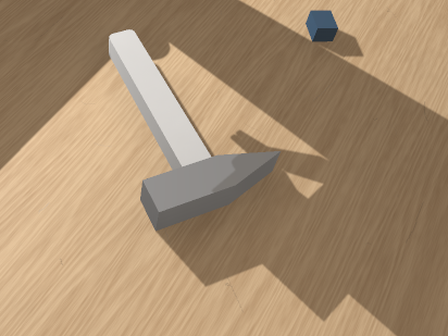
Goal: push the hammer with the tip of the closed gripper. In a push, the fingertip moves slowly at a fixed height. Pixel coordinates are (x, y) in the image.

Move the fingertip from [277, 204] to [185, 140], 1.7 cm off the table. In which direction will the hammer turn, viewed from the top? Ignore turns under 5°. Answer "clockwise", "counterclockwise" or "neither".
counterclockwise
